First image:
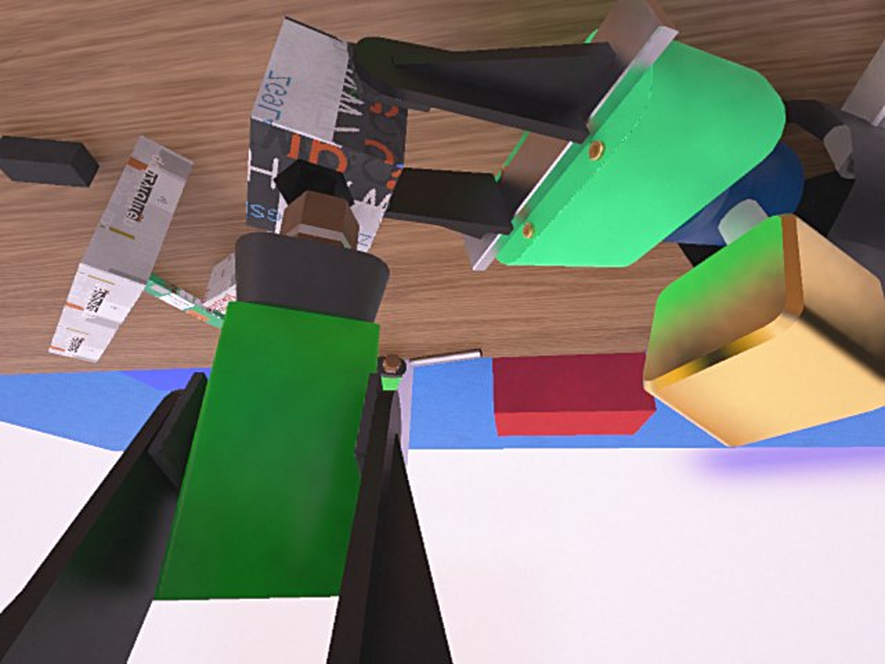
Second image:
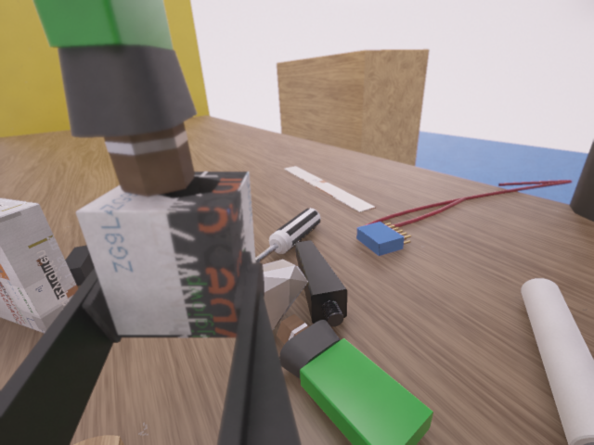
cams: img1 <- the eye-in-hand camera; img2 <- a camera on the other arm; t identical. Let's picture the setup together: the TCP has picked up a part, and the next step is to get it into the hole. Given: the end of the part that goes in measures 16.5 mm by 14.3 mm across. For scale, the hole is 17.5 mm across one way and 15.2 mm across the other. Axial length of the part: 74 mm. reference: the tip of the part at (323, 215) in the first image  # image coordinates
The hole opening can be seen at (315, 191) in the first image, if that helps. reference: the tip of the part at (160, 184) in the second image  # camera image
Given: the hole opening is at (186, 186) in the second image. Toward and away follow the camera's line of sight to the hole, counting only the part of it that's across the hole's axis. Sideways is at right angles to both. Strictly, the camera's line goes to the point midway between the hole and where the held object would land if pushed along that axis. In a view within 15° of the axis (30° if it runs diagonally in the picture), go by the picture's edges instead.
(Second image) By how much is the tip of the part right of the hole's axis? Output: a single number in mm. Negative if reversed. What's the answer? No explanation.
-6
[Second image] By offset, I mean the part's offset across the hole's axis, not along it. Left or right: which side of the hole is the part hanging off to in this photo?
left
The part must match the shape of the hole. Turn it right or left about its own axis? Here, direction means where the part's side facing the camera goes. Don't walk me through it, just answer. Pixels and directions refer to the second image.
Left
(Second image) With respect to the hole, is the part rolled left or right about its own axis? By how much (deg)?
3 degrees right
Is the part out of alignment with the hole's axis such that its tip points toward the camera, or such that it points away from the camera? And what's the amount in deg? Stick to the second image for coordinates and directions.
0 degrees
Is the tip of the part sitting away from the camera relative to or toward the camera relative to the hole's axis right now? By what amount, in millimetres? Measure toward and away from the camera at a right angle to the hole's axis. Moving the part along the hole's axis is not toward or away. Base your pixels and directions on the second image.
1 mm toward
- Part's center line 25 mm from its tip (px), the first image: (307, 313)
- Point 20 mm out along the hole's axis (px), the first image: (299, 266)
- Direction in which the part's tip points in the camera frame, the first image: [0.01, -0.90, 0.44]
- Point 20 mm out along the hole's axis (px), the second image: (171, 99)
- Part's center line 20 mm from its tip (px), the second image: (136, 93)
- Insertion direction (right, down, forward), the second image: [0.00, 0.90, 0.43]
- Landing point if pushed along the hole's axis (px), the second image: (162, 189)
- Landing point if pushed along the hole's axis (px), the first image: (324, 210)
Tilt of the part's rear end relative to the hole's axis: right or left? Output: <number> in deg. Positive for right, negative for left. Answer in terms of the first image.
1
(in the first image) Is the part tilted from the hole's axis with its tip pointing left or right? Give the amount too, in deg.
1 degree left
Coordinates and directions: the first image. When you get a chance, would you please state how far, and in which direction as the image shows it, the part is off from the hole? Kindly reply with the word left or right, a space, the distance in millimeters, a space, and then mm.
right 3 mm
